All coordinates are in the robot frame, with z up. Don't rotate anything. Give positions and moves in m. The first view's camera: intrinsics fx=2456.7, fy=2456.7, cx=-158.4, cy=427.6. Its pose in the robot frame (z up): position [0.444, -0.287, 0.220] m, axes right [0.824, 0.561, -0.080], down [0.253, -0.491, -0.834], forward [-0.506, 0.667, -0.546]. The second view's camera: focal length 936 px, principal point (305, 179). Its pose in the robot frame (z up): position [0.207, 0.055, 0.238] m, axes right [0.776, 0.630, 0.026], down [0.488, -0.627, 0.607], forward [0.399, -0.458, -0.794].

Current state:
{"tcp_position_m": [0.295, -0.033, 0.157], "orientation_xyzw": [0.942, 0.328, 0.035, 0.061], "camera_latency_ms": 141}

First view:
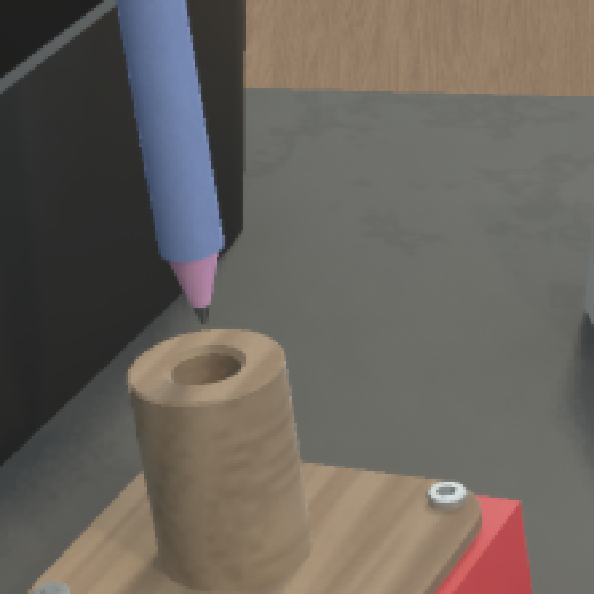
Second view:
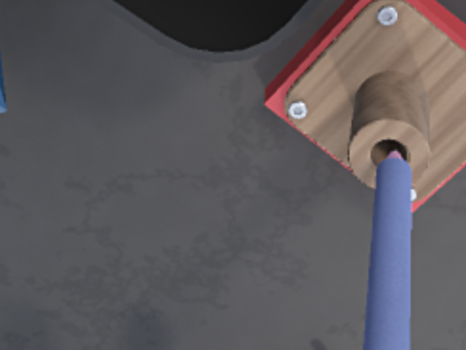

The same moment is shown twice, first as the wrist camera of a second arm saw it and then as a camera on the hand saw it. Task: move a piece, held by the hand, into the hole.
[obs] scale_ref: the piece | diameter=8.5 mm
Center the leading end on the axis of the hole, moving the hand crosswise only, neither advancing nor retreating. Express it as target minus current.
[0.002, -0.004, 0.000]
